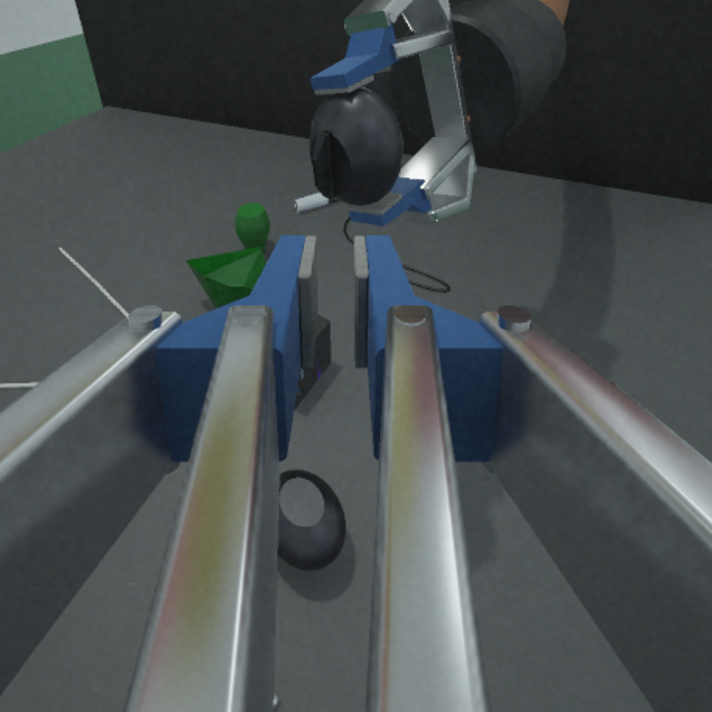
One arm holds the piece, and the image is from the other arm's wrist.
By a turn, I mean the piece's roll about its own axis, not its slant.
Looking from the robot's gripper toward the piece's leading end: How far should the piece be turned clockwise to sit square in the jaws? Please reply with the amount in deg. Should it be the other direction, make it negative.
15
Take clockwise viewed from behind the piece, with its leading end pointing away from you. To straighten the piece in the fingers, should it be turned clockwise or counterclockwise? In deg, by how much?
Clockwise, 15 deg
